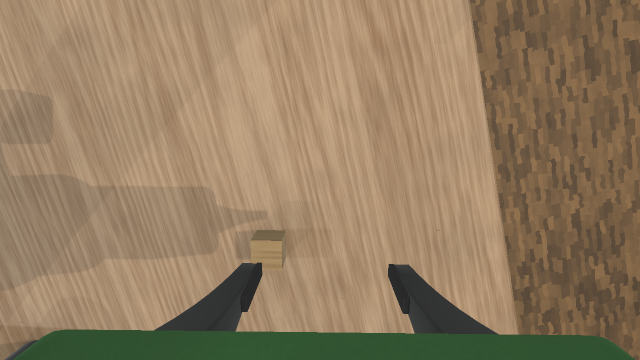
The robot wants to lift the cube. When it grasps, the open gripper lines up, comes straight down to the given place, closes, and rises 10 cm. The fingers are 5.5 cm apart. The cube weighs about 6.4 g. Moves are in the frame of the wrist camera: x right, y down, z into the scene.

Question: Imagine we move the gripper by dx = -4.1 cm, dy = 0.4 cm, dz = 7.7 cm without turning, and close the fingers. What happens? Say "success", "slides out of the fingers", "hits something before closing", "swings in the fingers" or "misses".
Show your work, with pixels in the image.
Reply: Open fingertips: (222, 244) and (303, 244)
Their height above the table: 3.0 cm
Way in: clear.
Between the pads: nothing. They close 0.8 cm short of it.
Answer: misses

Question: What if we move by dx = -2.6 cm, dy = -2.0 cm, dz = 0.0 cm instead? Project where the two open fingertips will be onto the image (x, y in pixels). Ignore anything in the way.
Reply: (202, 223) and (327, 224)

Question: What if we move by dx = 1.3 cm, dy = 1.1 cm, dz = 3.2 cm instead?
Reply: (296, 273) and (399, 273)

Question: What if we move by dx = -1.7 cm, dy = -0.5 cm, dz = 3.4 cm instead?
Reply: (242, 241) and (343, 242)

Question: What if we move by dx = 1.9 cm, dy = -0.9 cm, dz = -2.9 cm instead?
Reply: (303, 264) and (460, 265)
